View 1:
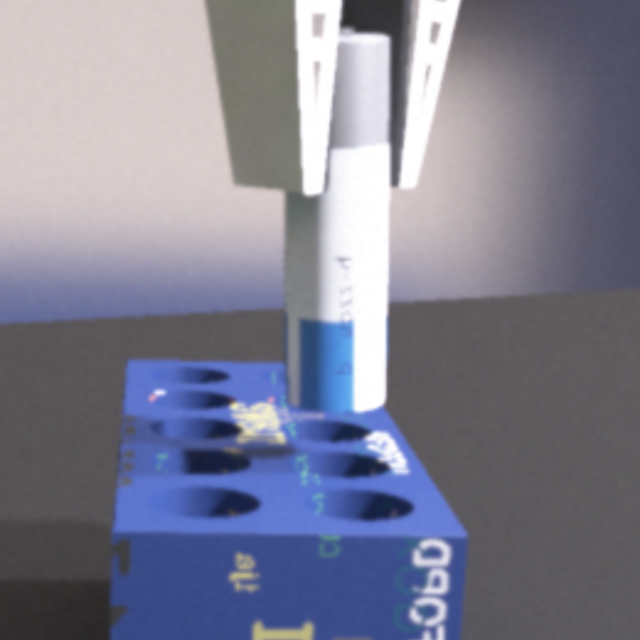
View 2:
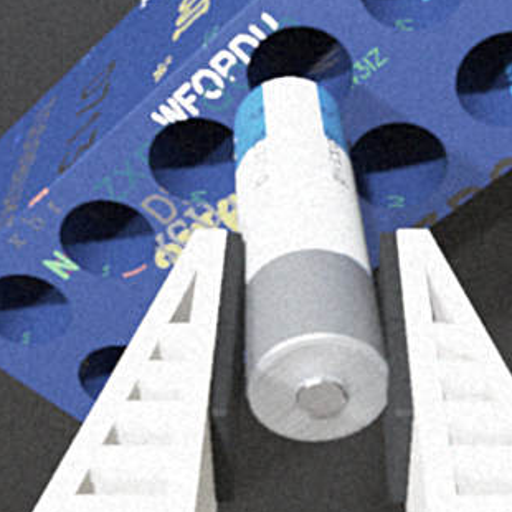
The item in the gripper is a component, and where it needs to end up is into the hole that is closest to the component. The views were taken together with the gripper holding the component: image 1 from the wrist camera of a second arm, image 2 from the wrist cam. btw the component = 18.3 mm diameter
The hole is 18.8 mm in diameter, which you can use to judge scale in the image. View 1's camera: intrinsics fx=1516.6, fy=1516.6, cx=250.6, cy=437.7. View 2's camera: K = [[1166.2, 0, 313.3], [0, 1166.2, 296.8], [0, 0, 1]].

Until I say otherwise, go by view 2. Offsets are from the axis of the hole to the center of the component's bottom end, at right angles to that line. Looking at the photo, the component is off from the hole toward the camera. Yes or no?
No

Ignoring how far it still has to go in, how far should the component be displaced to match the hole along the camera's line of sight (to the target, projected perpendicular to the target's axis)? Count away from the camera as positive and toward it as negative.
-4 mm

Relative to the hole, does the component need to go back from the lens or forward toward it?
Forward toward the lens, 4 mm.

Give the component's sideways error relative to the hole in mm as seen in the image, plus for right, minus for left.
-2 mm

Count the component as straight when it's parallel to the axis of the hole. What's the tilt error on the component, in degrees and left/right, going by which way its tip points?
4.5° left

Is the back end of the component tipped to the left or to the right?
right

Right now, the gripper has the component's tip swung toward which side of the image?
Left
